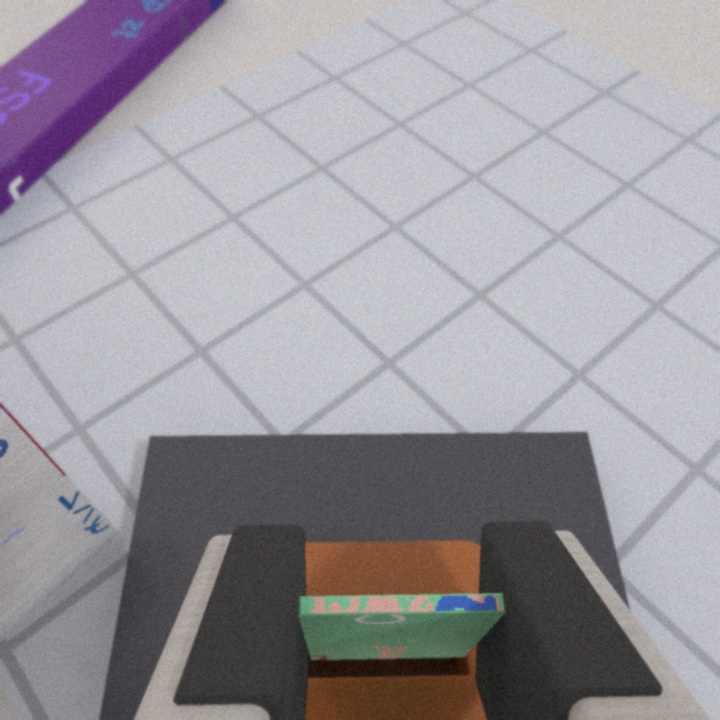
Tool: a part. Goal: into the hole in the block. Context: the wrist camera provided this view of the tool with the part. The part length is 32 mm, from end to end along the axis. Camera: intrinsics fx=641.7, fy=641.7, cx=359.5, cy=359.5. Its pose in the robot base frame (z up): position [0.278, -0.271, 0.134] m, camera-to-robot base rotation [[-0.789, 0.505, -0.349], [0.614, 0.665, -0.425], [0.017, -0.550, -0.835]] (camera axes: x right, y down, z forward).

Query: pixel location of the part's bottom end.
(387, 651)
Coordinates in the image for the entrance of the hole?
(386, 661)
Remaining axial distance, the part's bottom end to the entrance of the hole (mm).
Unclear from nearly end-on: roughly 0 to 9 mm. A side view would settle it.
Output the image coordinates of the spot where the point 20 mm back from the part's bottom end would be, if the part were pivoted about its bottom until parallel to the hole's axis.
(395, 625)
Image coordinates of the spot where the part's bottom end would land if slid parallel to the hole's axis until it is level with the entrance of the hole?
(386, 653)
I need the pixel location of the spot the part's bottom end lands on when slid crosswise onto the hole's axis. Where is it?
(387, 658)
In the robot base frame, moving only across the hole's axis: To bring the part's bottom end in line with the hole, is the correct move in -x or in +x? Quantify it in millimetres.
1 mm +x
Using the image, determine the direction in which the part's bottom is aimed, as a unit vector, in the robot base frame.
[0.00, 0.00, -1.00]
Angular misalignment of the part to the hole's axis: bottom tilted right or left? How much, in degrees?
0 degrees
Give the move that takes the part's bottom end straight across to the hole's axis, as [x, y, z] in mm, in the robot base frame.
[0.7, 0.9, 0.0]
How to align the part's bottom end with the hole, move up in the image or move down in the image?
down
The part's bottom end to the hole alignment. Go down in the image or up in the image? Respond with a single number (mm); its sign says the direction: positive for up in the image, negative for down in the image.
-1
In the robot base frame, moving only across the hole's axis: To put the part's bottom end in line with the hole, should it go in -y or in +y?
+y
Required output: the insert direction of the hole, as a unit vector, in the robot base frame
[0.00, 0.00, -1.00]
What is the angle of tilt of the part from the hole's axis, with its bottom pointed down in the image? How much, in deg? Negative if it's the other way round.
0
